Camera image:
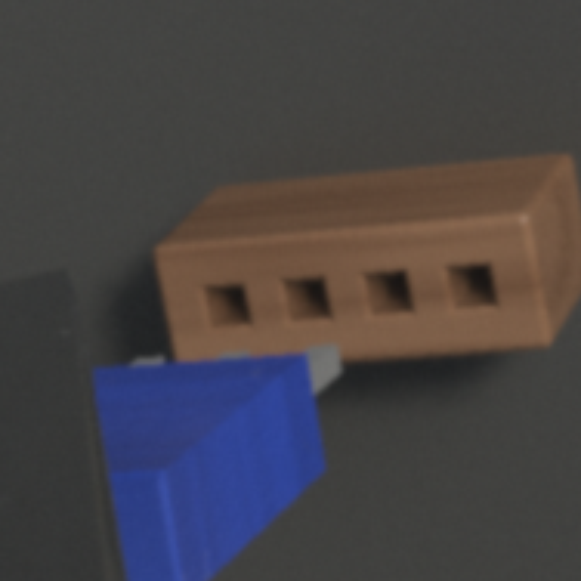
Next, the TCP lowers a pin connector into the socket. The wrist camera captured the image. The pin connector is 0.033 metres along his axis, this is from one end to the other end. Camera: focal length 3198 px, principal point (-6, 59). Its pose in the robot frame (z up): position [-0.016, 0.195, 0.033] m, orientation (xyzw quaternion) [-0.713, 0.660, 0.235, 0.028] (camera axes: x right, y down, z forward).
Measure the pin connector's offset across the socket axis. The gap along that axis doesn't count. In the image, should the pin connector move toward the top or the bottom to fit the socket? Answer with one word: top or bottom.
bottom

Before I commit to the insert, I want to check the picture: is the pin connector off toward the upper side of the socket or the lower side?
It's off toward the upper side in the picture.

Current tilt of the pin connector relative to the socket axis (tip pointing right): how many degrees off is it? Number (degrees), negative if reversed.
1

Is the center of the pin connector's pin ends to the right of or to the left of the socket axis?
left

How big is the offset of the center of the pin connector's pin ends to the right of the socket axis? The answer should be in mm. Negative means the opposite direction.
-4.1

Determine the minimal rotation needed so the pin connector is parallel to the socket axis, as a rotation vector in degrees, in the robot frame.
[1, -6, 0]

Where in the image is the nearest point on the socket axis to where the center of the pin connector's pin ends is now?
(265, 397)

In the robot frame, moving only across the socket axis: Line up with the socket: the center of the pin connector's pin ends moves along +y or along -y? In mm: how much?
4.1 mm -y

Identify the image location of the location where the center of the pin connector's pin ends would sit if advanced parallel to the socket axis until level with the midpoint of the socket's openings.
(280, 272)

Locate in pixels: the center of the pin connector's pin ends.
(195, 368)

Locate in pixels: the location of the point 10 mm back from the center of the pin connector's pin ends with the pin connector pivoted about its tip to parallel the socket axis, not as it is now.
(134, 436)

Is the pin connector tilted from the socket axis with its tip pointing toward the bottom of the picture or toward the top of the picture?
down

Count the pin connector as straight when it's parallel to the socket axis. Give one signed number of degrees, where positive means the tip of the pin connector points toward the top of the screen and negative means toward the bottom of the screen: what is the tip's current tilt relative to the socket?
-6

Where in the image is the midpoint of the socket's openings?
(345, 298)

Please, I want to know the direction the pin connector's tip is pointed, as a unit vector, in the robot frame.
[-0.10, -0.02, -0.99]

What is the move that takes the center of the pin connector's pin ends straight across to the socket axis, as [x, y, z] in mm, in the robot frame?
[-1.0, -4.1, 0.0]
